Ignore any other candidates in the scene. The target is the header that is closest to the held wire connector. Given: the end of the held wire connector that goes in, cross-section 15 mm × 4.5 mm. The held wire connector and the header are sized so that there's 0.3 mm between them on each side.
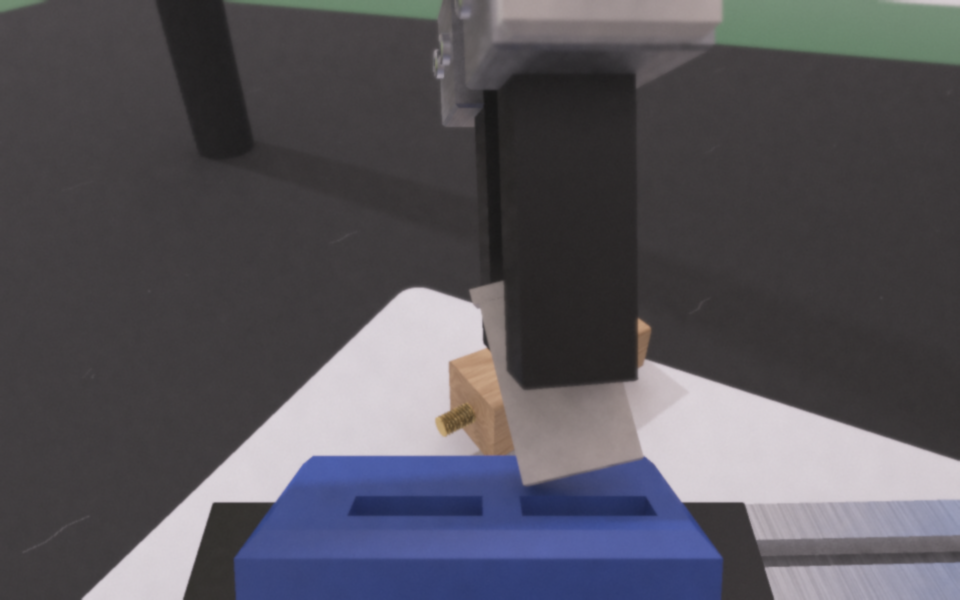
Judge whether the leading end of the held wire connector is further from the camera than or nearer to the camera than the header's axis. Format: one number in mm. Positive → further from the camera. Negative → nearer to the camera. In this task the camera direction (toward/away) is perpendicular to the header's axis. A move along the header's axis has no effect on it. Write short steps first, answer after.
Tip at (582, 470), header at (586, 505)
Gap along the axis ≈ 2.5 mm
Pushed straight in, it lands at (582, 489)
Its miss has a component of 15.5 px further from the camera
Scale that way ≈ 3.61 px/mm
Offset = 15.5 / 3.61 = 4.3 mm
=> 4.3
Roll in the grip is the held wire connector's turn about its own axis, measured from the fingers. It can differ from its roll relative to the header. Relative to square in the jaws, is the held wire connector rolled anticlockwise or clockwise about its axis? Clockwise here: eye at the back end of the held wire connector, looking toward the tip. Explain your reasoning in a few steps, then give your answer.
Across its tip, its midline runs from (524, 484) to (641, 456)
Square in the fingers, that would run from (525, 486) to (638, 455)
So it's rolled about 12° clockwise
=> Clockwise
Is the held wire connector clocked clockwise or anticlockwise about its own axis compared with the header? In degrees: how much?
Clockwise, 4°
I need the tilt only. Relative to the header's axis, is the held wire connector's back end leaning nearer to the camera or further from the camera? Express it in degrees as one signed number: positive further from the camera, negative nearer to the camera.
14
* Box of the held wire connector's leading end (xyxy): [523, 454, 644, 487]
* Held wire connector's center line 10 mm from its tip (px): (562, 392)
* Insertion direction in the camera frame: [0.00, 0.99, 0.12]
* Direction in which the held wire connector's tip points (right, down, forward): [0.24, 0.96, -0.17]
